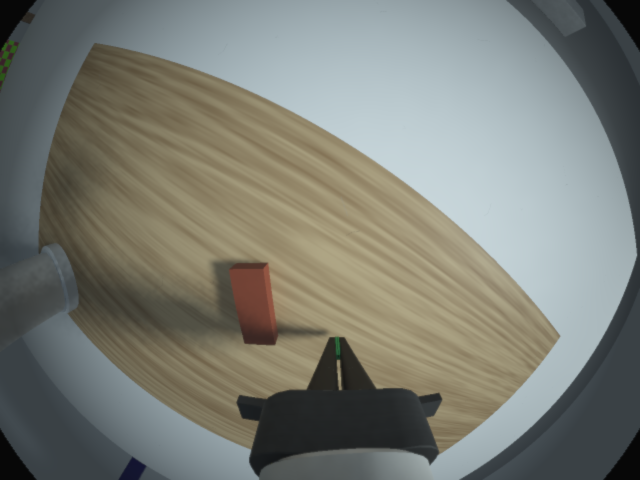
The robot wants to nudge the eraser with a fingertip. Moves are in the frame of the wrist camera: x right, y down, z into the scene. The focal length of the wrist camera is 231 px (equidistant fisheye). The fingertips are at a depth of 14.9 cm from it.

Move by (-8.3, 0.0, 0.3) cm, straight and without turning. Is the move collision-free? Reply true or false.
false

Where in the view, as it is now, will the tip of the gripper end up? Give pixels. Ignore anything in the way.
(223, 332)
